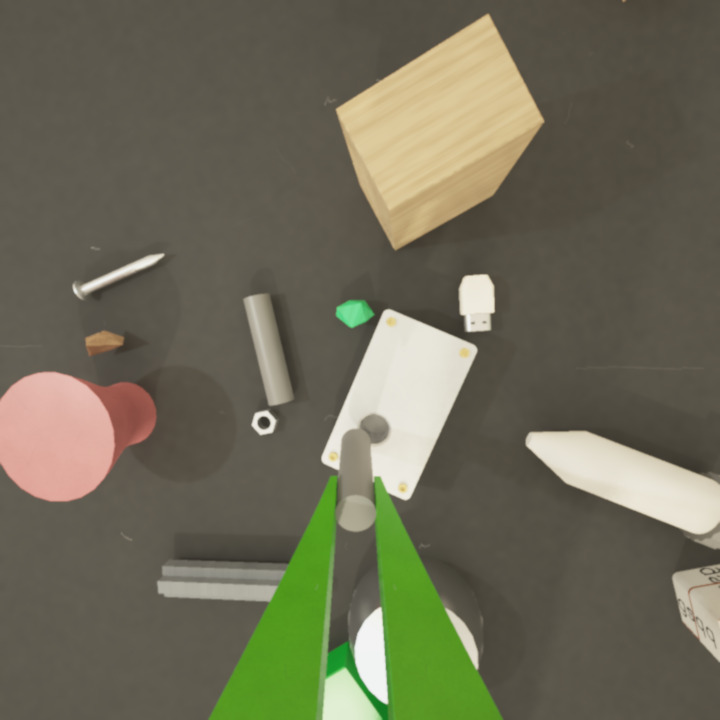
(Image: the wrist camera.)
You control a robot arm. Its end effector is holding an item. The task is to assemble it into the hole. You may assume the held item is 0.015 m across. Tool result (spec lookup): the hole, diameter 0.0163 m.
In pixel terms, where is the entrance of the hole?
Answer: (373, 429)

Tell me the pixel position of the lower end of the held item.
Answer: (355, 442)

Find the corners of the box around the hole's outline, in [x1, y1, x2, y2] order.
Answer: [358, 414, 389, 444]

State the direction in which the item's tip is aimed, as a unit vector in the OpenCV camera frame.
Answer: [0.00, -0.24, 0.97]

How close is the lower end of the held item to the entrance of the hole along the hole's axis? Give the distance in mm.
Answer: Can't tell exactly from nearly end-on: about 8 to 33 mm. A side view would settle it.

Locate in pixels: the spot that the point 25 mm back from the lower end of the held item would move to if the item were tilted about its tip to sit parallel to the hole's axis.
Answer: (349, 457)

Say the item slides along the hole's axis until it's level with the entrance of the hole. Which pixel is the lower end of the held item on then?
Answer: (358, 435)

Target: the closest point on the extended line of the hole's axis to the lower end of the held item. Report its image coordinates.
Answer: (372, 435)

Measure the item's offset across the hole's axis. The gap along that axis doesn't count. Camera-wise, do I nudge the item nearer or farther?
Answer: nearer

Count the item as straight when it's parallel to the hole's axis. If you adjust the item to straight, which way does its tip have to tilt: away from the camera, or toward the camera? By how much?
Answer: Away from the camera, 6 degrees

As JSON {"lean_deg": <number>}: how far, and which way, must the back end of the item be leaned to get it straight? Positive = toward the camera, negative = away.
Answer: {"lean_deg": 6}

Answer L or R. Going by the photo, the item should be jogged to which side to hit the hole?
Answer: R

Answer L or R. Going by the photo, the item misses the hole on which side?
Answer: L

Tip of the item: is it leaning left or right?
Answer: Left.
